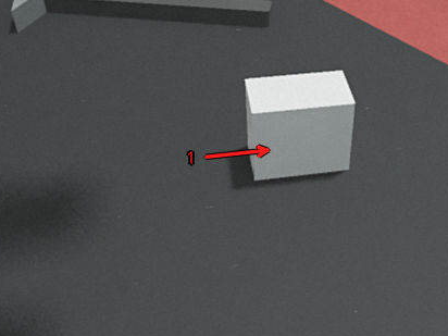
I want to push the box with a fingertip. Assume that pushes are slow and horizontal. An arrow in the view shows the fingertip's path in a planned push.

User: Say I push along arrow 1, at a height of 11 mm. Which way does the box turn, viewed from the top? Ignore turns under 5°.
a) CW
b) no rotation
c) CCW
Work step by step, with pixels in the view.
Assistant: The push goes from [206, 156] to [267, 150].
In the view, it goes mostly right.
The center of mass is at [298, 125]. Projected to the push's height, it's at [297, 145].
The push's line passes through the center of mass.
Pushing right, through the center of mass, slides it with almost no turn.
Answer: b
